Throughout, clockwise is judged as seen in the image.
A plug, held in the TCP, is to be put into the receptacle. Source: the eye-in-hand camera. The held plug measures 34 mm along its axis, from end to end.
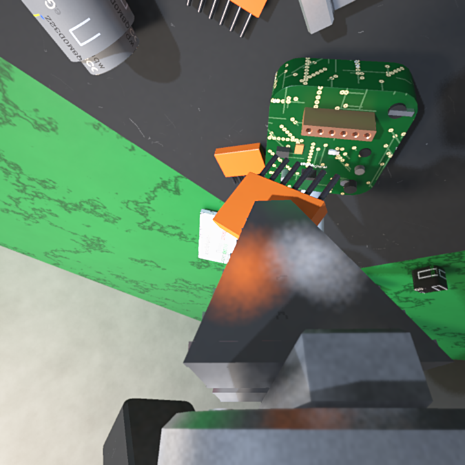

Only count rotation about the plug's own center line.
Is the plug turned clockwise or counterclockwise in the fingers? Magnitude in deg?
counterclockwise, 15 degrees
